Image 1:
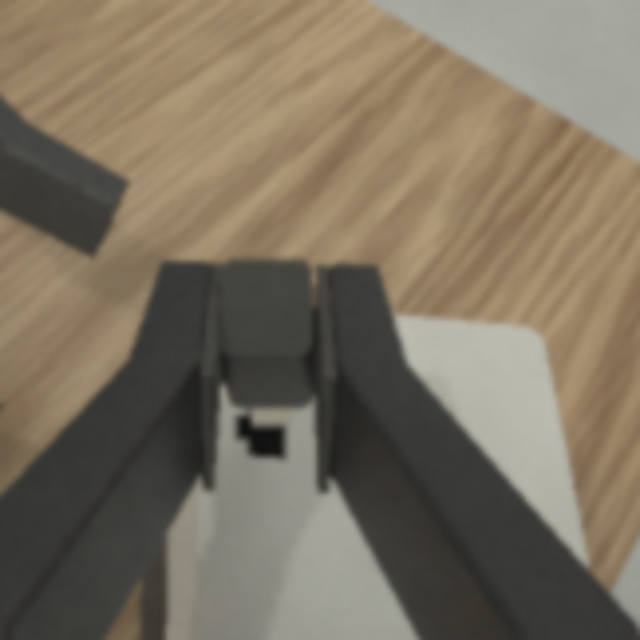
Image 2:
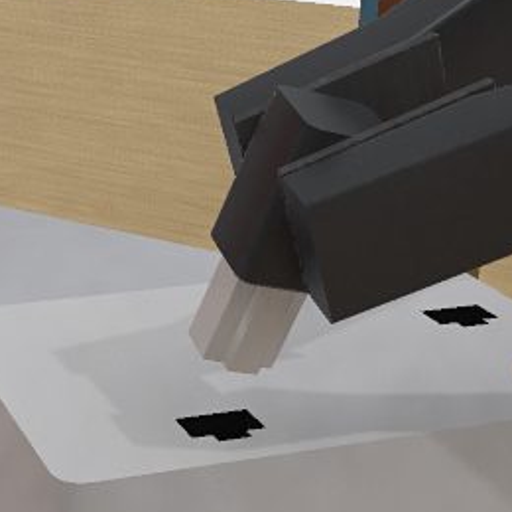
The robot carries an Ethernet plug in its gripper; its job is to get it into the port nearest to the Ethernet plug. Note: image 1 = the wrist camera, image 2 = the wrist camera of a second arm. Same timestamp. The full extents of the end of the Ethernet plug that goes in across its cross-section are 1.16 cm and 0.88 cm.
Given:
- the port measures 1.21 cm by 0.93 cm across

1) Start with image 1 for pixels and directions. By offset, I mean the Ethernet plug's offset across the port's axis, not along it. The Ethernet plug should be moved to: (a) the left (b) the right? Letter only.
b
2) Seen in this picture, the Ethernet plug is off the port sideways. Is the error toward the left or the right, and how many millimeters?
Toward the left, 1.5 mm
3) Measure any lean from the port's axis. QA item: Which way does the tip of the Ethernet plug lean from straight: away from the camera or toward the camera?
The tip leans 19° away from the camera.
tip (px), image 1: [272, 392]
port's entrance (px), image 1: [266, 429]
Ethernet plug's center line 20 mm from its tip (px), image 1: [269, 352]
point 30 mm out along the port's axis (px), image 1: [306, 333]
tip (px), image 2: [228, 351]
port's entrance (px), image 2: [219, 423]
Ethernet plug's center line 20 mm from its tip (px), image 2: [283, 235]
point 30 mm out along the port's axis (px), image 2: [230, 232]
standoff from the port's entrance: 12.3 mm
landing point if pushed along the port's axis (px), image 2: [224, 427]
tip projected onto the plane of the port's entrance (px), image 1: [258, 429]
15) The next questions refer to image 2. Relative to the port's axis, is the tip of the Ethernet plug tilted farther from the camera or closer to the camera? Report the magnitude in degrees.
7° farther
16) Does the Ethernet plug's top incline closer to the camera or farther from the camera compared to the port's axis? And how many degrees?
7° closer
